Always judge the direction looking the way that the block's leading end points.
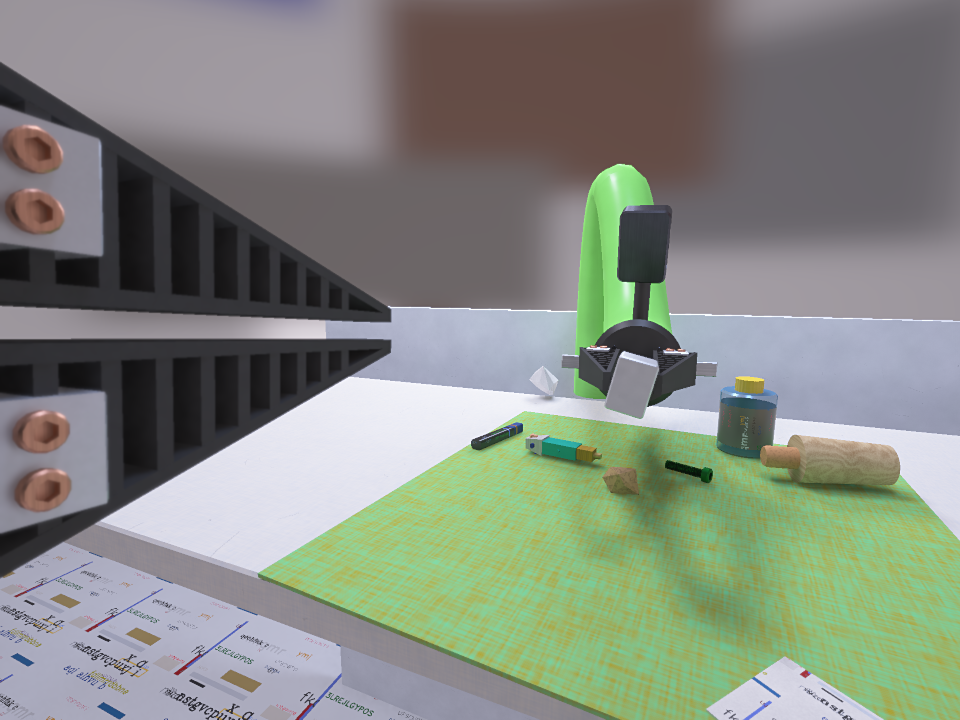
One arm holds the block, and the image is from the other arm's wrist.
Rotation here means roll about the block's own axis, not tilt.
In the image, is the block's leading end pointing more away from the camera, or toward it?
toward
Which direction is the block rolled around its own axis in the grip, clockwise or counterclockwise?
counterclockwise
